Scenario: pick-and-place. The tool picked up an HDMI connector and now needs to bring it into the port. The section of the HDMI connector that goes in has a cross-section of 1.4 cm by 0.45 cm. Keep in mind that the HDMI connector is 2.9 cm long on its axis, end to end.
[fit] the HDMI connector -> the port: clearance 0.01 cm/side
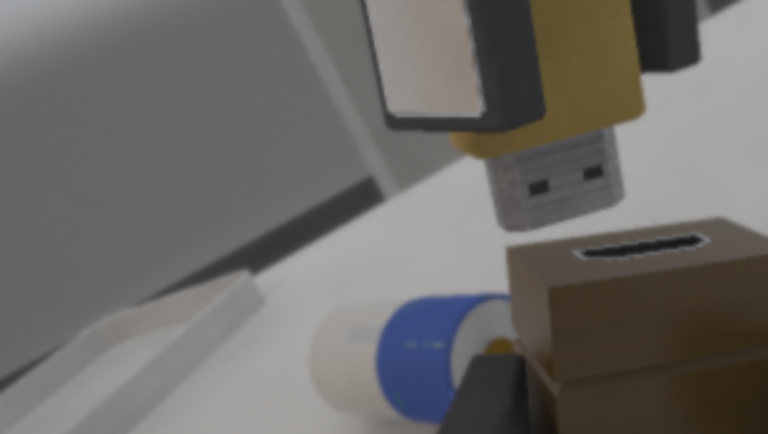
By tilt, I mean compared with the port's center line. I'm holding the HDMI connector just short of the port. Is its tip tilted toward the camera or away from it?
Away from the camera.

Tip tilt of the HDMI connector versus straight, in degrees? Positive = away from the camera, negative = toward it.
+4.8°

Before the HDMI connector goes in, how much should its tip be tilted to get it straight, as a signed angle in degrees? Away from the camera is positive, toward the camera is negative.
-4.8°

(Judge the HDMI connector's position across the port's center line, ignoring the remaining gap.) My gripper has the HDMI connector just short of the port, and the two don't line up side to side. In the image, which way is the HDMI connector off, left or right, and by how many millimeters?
Left, 8.4 mm

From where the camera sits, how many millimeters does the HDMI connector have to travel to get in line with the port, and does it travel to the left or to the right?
8.4 mm, to the right

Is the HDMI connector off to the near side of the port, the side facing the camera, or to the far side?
near

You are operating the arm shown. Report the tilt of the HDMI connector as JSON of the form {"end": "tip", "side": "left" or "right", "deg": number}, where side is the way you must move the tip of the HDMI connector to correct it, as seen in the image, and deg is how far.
{"end": "tip", "side": "left", "deg": 6.3}

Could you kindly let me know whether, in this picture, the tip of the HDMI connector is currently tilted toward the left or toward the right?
The tip is tilted toward the right.

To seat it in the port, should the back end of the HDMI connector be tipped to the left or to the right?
right
